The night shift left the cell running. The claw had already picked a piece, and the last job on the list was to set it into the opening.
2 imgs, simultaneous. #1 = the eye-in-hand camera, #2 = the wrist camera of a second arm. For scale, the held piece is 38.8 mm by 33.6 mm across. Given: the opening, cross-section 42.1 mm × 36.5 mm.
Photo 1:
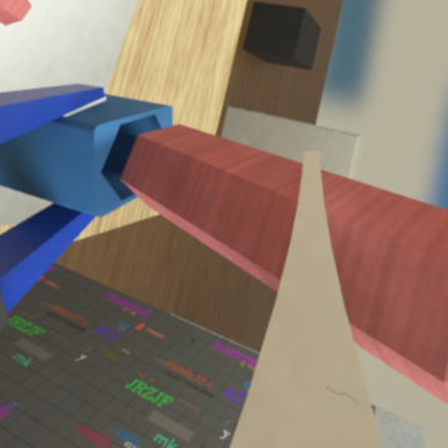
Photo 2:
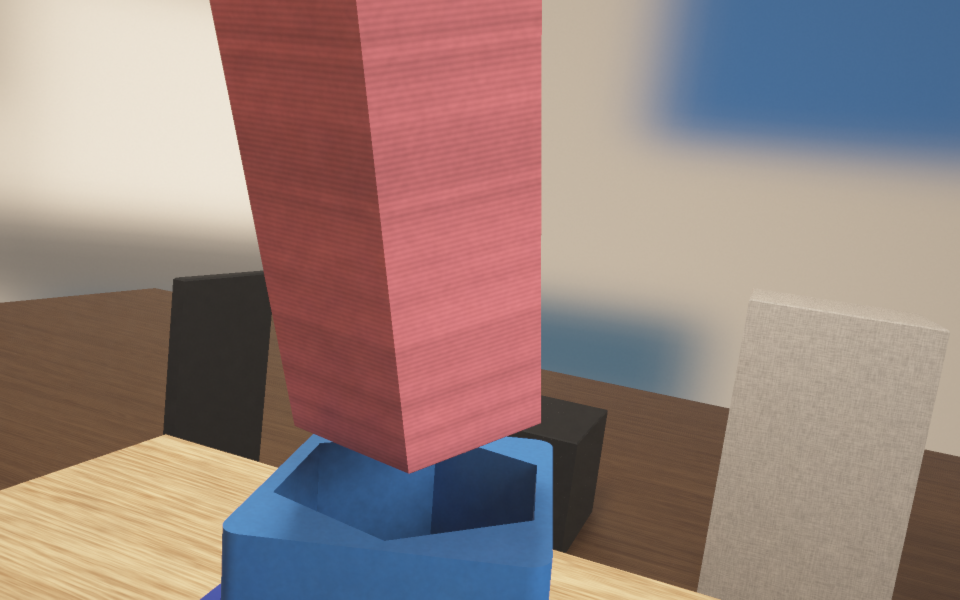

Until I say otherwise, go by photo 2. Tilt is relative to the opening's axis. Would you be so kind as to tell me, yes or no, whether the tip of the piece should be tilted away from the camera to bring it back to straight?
No
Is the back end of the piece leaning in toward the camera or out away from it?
toward
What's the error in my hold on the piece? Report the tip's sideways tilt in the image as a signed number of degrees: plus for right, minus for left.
7°
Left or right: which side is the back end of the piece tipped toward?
Left
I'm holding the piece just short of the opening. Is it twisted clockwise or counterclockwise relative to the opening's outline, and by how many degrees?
Counterclockwise, 4 degrees.
